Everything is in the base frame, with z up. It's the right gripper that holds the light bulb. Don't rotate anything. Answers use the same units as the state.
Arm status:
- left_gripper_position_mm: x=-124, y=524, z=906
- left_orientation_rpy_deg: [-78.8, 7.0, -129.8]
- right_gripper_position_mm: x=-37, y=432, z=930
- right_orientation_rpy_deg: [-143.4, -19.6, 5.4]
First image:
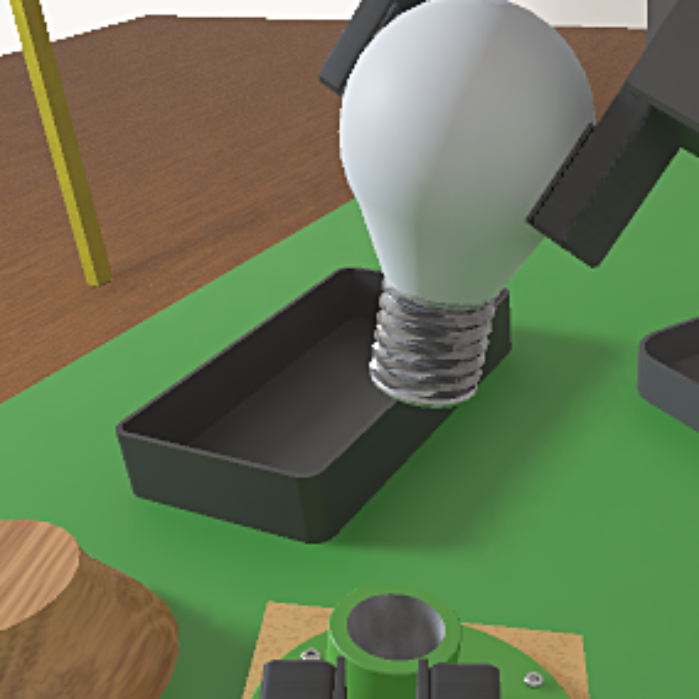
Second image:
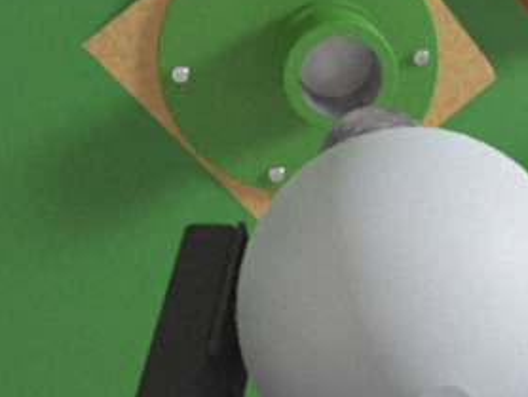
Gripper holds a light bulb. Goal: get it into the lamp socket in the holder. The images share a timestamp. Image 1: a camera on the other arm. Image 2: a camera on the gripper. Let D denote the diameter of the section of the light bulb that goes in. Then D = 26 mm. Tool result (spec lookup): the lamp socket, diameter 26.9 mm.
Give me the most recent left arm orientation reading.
[-78.8, 7.0, -129.8]
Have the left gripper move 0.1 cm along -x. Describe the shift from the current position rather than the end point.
x=-1, y=0, z=0
